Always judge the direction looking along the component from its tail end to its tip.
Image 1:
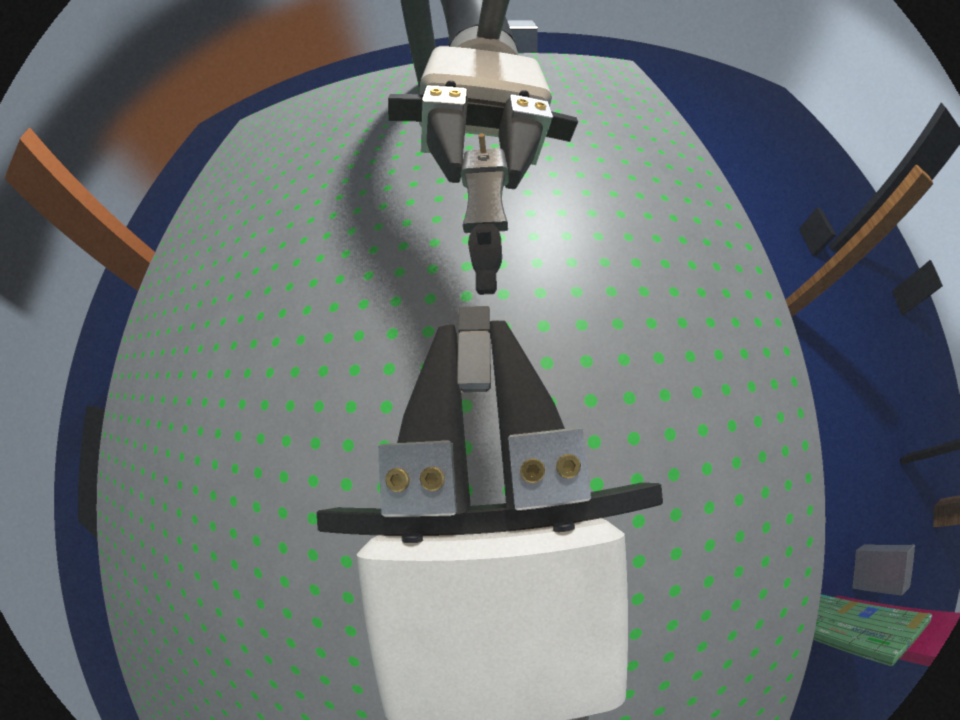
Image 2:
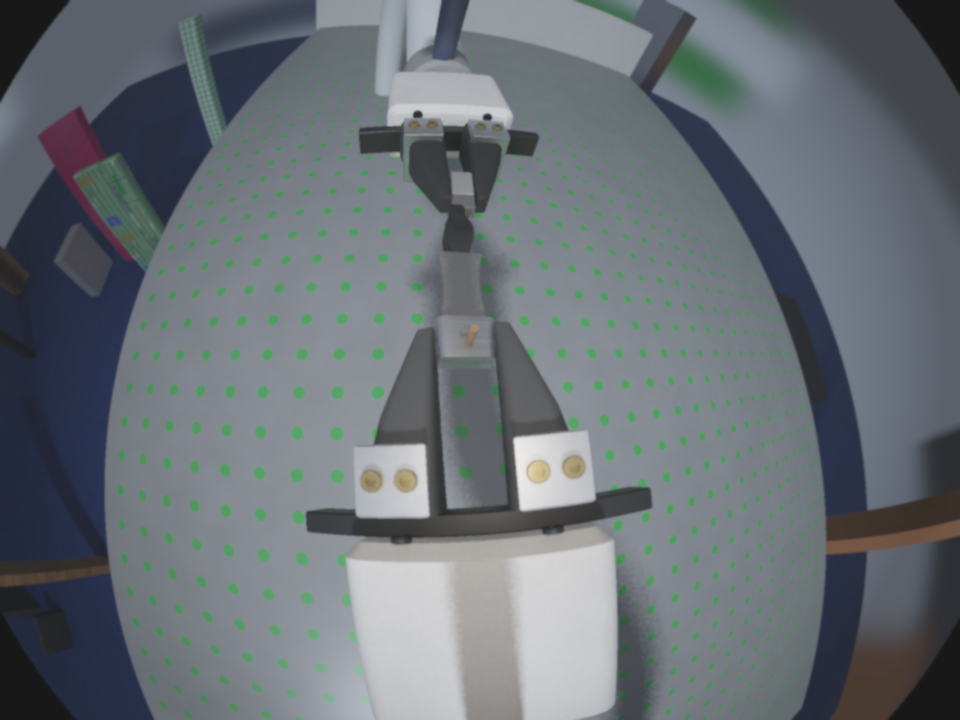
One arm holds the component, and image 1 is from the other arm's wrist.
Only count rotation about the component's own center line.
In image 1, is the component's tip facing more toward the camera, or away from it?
toward
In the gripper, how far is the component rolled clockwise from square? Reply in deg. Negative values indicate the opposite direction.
13
